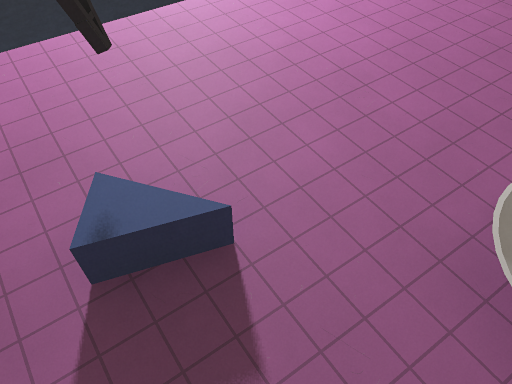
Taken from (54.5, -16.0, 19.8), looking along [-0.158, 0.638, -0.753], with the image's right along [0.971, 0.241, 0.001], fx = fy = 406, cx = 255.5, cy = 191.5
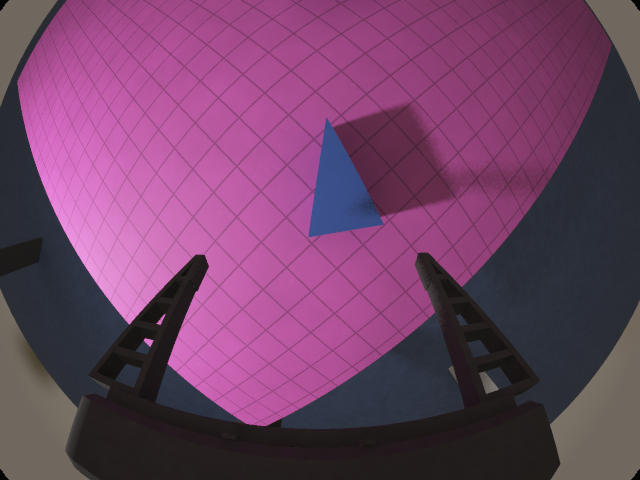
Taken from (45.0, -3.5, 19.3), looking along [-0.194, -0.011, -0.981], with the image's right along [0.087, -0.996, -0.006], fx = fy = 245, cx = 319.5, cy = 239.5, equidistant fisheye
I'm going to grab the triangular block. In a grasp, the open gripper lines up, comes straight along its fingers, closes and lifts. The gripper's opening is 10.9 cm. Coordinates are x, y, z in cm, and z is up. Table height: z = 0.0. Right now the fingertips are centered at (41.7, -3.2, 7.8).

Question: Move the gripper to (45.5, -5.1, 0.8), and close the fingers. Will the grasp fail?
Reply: No.
